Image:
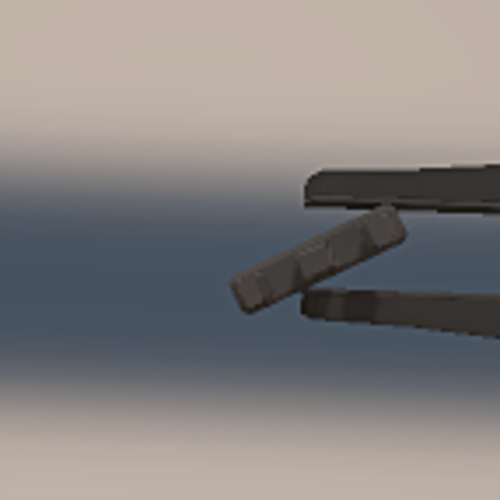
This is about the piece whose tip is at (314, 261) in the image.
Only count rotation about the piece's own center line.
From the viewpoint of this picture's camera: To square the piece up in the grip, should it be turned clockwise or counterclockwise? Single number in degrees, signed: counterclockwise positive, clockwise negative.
-27.1
